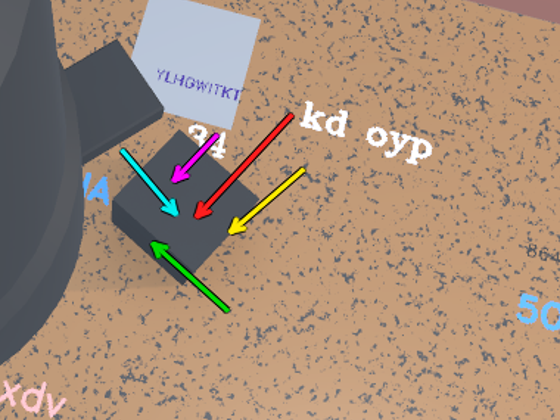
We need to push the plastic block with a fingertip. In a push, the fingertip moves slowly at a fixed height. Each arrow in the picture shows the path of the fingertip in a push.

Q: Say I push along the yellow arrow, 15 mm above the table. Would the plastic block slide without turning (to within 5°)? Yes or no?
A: No
